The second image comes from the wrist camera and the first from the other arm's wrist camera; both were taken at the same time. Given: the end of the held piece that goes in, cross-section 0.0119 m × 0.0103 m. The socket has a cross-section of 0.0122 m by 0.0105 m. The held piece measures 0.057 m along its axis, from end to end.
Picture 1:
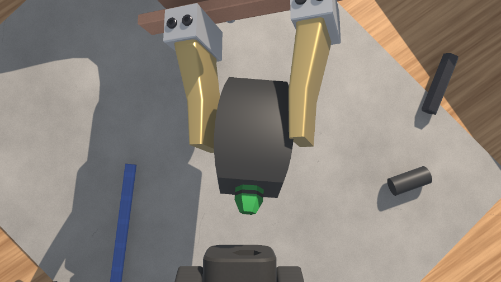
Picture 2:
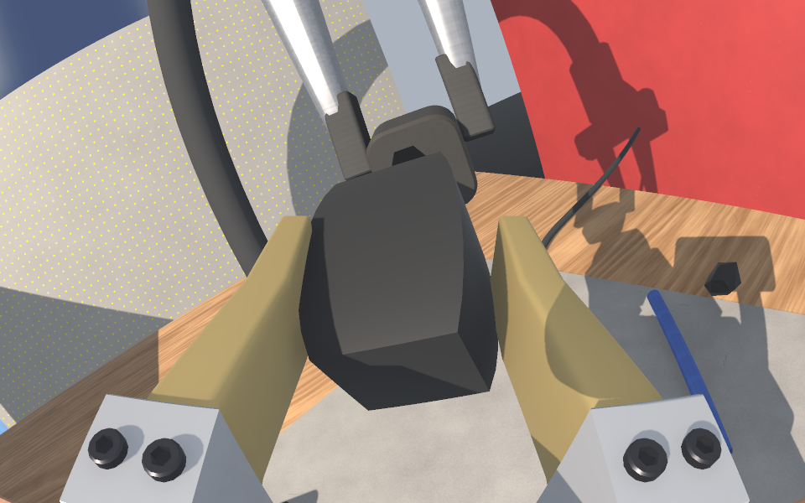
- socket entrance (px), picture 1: x=246, y=252
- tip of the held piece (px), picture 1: x=247, y=212
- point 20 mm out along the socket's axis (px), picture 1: x=247, y=203
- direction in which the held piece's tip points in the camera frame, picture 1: [-0.07, 0.92, -0.39]
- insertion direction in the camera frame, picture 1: [-0.01, 1.00, -0.09]
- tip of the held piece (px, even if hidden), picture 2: x=404, y=178
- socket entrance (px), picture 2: x=409, y=164
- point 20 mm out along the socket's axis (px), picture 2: x=407, y=189
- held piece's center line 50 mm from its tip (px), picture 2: x=405, y=346
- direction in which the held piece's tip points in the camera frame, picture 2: [0.00, -0.75, 0.67]
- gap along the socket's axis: 16 mm
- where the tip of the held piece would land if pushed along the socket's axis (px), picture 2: x=407, y=159
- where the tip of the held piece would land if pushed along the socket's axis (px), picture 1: x=247, y=253

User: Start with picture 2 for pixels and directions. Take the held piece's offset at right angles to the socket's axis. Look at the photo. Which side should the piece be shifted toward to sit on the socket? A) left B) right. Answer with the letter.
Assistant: B

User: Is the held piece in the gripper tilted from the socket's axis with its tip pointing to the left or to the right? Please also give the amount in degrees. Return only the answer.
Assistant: left, 4.4°

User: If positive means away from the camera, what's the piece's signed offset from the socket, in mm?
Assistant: -2 mm

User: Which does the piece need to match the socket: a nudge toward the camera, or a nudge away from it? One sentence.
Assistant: It needs a nudge away from the camera.

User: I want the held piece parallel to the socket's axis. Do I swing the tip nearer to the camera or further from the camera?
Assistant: further

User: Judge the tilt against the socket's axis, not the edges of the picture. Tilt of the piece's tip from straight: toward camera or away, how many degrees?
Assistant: Toward, 18.1°

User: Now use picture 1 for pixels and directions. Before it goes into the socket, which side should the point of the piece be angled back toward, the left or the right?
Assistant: It should be angled back toward the right.

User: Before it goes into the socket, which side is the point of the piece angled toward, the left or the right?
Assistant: It's angled toward the left.

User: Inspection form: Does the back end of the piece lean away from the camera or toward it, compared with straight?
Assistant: The back end leans 18.2° away from the camera.

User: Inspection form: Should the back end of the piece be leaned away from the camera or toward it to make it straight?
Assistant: The back end should be leaned 18.2° toward the camera.
